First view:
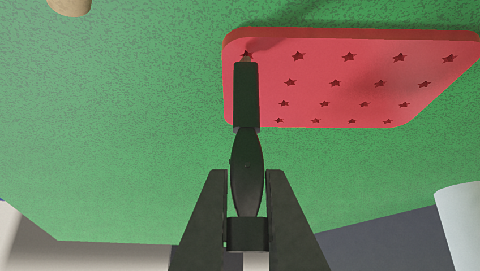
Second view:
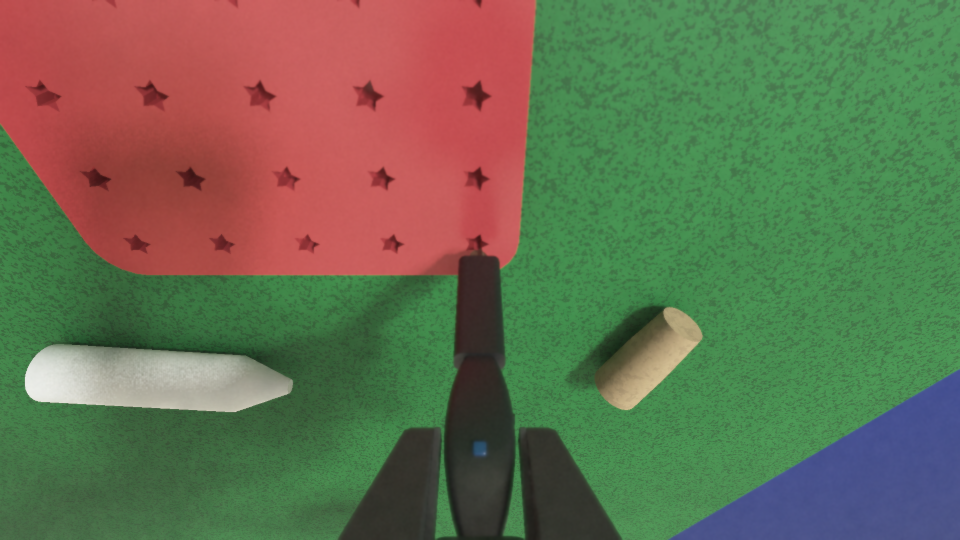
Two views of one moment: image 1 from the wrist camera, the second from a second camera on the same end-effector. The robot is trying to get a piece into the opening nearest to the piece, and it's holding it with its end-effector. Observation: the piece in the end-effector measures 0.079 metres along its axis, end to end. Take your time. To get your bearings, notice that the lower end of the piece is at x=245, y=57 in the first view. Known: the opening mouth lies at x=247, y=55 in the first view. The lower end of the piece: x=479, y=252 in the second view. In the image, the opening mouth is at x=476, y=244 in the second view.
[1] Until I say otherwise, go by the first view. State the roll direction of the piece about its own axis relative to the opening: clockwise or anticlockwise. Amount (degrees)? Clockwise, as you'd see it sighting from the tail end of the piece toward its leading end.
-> 0°
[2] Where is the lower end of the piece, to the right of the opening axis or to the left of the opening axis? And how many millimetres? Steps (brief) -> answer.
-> Leading end at x=245, y=57, opening at x=247, y=55
Gap along the axis ≈ 2.1 mm
Pushed straight in, it lands at x=245, y=53
Its miss has a component of 1.6 px to the left
Scale that way ≈ 2.27 px/mm
Offset = 1.6 / 2.27 = 0.7 mm
Answer: left, 0.7 mm
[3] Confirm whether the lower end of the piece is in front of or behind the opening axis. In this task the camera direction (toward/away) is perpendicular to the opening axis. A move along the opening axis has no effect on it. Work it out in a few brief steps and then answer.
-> The first view: leading end at x=245, y=57, opening at x=247, y=55
The second view: leading end at x=479, y=252, opening at x=476, y=244
Let g be the gap along the axis, d the offset away from the first view's camera, and s the offset to the right in the first view
s ≈ -0.7 mm
In the first view it looks 0.8 mm out along the axis: 0.75 g + 0.66 d = 0.8
In the second view it looks 2.1 mm out along the axis: 0.6 g - 0.8 d + 0.06 s = 2.1
Solving: g = 2.1 mm, d = -1.1 mm
Answer: in front
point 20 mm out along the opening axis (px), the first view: x=247, y=93
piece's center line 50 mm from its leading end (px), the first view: x=246, y=164
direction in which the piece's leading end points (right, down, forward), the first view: [0.00, -0.89, 0.45]
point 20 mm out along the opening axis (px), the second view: x=475, y=295
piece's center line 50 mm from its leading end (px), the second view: x=479, y=424
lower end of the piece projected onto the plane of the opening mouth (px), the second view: x=479, y=247
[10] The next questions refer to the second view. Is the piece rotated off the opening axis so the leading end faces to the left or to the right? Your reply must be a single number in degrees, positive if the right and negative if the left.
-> 0
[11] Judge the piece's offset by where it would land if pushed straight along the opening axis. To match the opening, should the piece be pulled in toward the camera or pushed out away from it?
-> Pulled in
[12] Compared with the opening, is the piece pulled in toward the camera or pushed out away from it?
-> Pushed out
